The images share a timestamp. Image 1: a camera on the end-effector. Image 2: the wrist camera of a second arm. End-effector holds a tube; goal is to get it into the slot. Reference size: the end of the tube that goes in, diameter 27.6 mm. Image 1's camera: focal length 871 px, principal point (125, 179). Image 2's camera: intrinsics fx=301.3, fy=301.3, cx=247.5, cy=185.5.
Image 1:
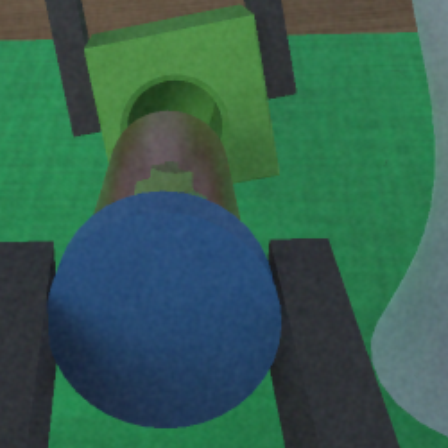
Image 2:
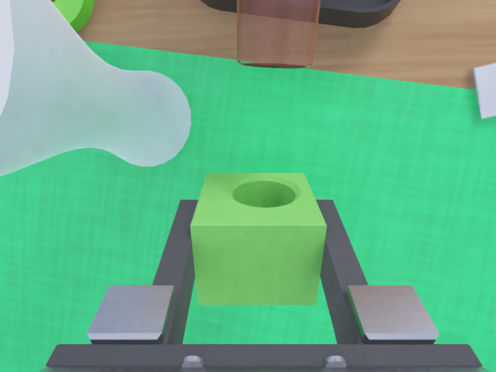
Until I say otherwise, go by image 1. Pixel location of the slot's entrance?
(174, 128)
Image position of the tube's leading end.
(168, 167)
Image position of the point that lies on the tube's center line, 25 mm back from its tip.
(167, 198)
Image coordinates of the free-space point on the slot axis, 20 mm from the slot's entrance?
(177, 144)
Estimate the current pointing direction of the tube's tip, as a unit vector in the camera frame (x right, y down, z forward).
[0.06, -0.27, 0.96]
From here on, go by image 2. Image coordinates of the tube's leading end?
(274, 65)
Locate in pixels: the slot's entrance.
(264, 189)
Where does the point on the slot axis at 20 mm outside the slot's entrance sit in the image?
(265, 146)
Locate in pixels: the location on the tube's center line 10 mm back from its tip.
(276, 34)
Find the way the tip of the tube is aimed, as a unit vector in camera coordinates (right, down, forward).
[-0.03, 0.90, 0.43]
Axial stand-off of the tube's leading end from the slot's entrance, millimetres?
51.6 mm
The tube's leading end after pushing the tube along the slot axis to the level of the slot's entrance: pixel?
(269, 192)
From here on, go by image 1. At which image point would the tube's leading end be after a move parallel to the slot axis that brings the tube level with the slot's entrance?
(165, 122)
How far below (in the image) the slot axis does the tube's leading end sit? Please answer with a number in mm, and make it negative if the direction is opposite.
-1.9
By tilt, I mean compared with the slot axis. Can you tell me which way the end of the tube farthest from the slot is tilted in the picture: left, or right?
Left
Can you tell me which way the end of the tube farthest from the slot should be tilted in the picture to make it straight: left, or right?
Right
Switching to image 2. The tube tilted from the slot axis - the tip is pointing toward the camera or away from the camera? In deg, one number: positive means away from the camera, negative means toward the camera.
+0.1
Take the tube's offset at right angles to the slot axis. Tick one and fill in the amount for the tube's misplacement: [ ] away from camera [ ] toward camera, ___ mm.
Toward camera, 2.3 mm
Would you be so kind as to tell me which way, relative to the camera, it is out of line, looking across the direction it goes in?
Toward the camera
